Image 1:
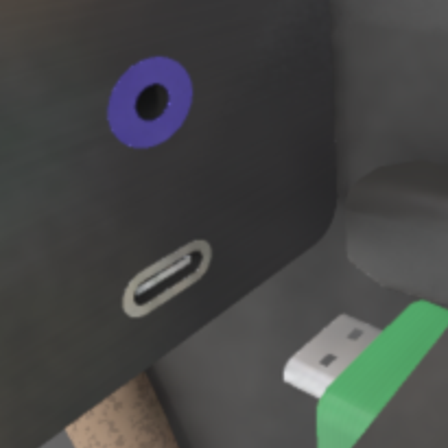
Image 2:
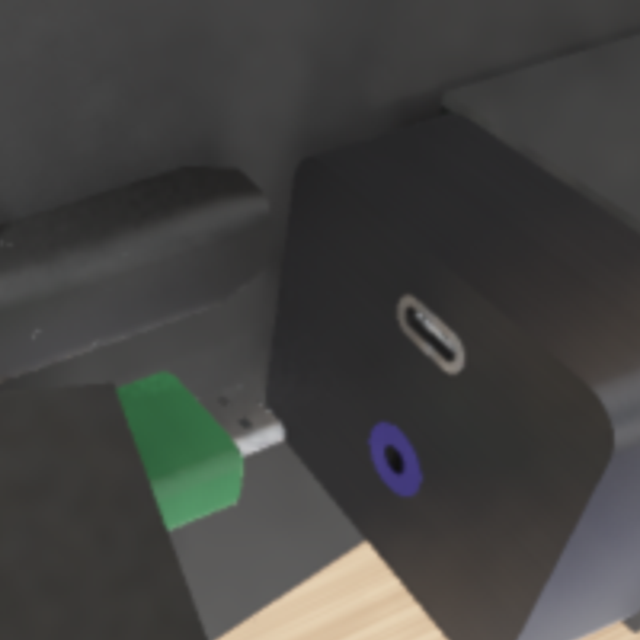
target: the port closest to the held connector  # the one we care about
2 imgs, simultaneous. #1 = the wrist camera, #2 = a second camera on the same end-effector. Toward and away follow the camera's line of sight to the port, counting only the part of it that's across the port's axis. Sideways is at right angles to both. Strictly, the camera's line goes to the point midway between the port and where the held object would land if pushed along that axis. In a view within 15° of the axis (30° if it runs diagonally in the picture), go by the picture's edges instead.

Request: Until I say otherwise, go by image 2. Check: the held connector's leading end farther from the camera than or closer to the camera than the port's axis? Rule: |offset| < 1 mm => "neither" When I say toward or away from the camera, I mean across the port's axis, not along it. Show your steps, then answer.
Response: Image 2: tip at (261, 411), port at (429, 333)
Image 1: tip at (315, 345), port at (169, 276)
Let g be the gap along the axis, d the offset away from image 2's camera, and s the offset downward in image 2
s ≈ 1.6 mm
In image 2 it looks 17.5 mm out along the axis: 0.83 g + 0.56 d = 17.5
In image 1 it looks 1.5 mm across the axis (down is positive): -1.0 d + 0.1 s = 1.5
Solving: g = 22.0 mm, d = -1.3 mm
Answer: Closer
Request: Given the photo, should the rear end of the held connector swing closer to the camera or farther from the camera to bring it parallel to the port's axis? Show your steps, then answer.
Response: If it were straight, the held connector would be seen about 66° from end-on
It's seen about 61° from end-on
Its rear end leans 66 - 61 = 5° closer to the camera, so its tip points farther from the camera
Answer: Farther
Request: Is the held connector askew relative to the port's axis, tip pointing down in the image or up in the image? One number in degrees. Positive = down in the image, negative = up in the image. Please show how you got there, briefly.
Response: Tip at (261, 411)
10 mm back along its center line: (176, 443)
If it were straight, that would be at (172, 442)
The difference has a component of 2.0 px down in the image
At about 10.11 px/mm, that's 2.0 / 10.11 = 0.2 mm
Its rear end leans asin(0.2 / 10) = 1° that way, so its tip points up in the image
Answer: -1
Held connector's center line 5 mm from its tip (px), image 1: (356, 364)
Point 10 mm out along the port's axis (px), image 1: (238, 300)
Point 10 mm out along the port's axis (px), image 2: (350, 362)
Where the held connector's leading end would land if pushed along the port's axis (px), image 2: (442, 345)
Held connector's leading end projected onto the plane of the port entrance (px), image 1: (152, 287)
